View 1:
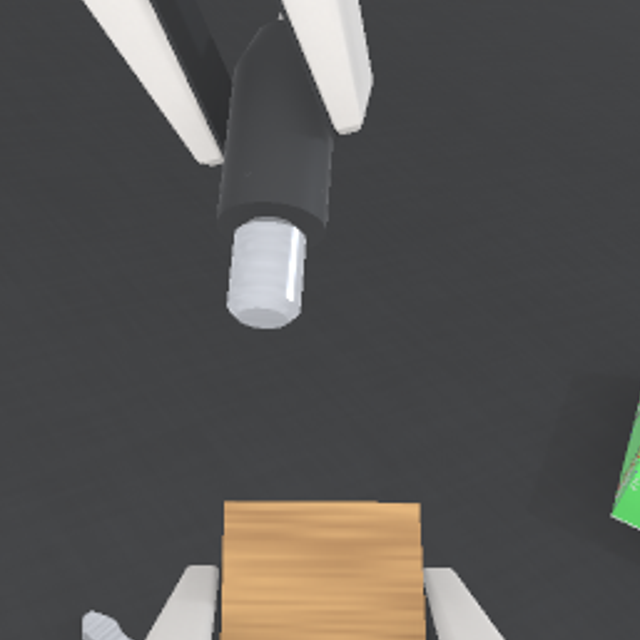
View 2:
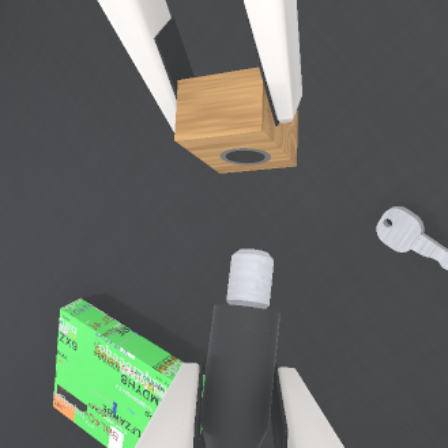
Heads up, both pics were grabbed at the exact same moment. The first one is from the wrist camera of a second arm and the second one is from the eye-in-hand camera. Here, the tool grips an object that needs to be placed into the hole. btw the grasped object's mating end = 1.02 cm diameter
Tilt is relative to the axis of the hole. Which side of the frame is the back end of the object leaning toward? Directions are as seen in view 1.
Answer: Right

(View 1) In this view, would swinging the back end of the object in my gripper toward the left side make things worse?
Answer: No

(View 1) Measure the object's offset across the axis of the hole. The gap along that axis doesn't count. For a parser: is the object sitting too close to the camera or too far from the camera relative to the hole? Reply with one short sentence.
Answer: It is too close to the camera.

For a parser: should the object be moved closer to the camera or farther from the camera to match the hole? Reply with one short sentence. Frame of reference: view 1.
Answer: It should be moved farther from the camera.

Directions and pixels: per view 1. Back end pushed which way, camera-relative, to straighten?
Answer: Away from the camera.

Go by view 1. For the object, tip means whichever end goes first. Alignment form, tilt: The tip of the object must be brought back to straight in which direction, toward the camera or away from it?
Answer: The tip must be brought back 2.0° toward the camera.
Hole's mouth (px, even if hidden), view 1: [309, 537]
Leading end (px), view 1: [262, 318]
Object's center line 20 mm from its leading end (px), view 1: [274, 191]
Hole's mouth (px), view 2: [245, 156]
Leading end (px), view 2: [253, 252]
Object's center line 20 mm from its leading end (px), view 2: [244, 335]
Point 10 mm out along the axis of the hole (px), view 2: [244, 192]
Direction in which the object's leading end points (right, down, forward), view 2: [0.13, -0.96, 0.25]
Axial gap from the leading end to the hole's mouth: 28.0 mm
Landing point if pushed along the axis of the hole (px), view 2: [256, 143]
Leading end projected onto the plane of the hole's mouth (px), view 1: [260, 518]

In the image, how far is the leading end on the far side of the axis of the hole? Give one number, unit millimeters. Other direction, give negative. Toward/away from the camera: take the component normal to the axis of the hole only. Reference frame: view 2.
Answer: -10.8
